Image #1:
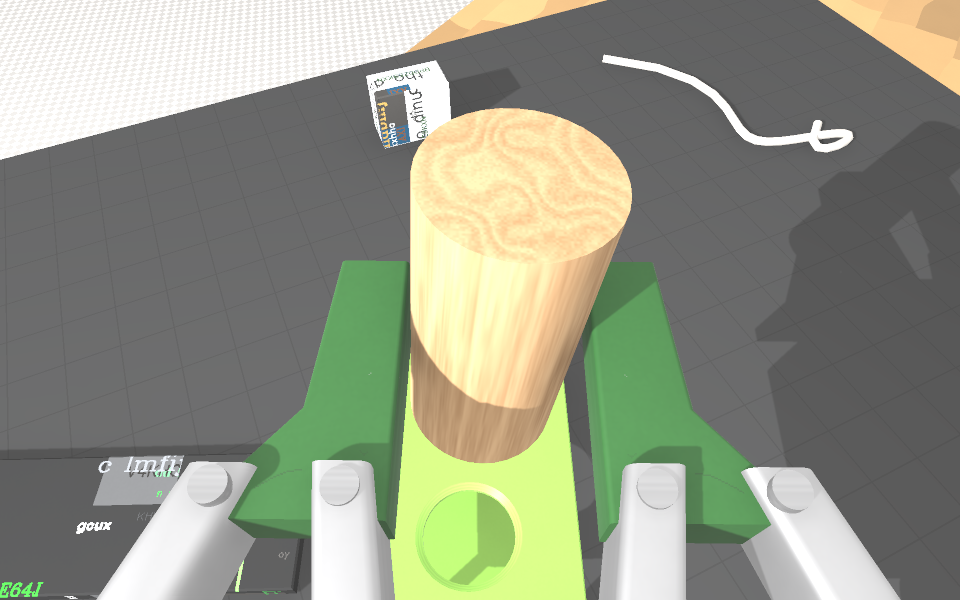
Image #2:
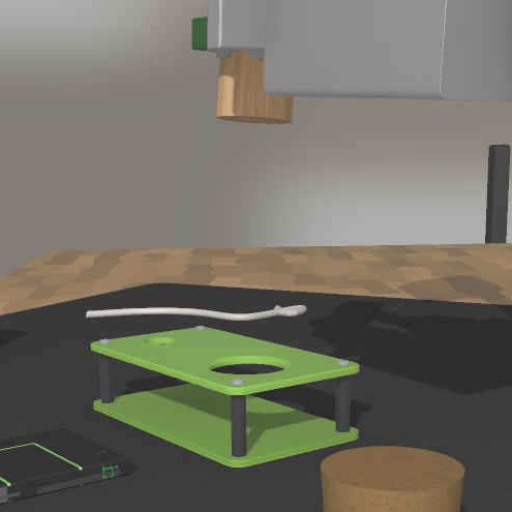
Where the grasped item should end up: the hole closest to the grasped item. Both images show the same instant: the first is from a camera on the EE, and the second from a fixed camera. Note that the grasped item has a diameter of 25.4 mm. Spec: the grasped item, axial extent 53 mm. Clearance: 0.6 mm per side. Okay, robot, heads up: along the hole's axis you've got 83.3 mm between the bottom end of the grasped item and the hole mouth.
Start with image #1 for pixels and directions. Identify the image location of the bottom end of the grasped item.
(480, 396)

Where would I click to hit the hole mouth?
(468, 534)

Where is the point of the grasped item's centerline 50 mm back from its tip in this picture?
(518, 198)

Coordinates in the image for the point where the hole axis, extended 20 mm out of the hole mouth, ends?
(467, 511)

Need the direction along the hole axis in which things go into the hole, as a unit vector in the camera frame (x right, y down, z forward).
[0.01, 0.59, 0.81]

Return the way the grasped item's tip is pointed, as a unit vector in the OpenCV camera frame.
[-0.09, 0.59, 0.80]

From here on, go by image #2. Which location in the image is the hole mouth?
(247, 364)

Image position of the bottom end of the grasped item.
(254, 120)

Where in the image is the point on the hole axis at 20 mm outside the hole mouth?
(246, 308)

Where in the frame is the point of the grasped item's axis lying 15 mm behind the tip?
(257, 73)

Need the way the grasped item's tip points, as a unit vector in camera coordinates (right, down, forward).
[-0.07, 0.98, 0.17]

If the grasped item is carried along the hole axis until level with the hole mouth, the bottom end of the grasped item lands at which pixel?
(256, 363)

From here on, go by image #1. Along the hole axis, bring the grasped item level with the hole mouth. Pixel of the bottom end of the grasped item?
(483, 533)

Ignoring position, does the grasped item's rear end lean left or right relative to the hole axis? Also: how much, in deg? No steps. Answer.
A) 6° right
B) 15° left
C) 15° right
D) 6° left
A

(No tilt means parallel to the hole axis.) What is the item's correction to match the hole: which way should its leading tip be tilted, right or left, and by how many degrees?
Right, 6 degrees

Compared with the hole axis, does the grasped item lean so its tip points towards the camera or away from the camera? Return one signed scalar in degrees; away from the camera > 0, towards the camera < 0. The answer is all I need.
0

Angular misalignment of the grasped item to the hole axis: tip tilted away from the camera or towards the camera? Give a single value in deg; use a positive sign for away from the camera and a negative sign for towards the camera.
0

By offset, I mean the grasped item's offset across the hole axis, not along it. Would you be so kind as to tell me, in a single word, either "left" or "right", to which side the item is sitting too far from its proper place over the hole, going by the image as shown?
right

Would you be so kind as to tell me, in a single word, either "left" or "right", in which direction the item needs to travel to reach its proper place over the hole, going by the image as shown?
left

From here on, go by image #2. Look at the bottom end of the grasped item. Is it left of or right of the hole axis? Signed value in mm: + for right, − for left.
3.3
